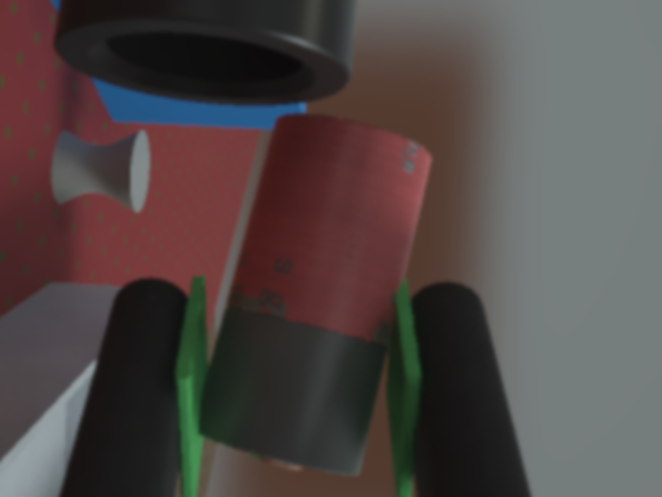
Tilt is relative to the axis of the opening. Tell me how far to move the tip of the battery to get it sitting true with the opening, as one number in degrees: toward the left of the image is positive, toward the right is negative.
9°
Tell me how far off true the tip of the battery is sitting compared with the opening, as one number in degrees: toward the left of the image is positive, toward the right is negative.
-9°
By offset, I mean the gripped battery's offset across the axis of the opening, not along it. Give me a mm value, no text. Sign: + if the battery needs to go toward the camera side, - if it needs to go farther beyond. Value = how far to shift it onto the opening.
26.0
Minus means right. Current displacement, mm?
-23.1 mm
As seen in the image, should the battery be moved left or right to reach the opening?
Left
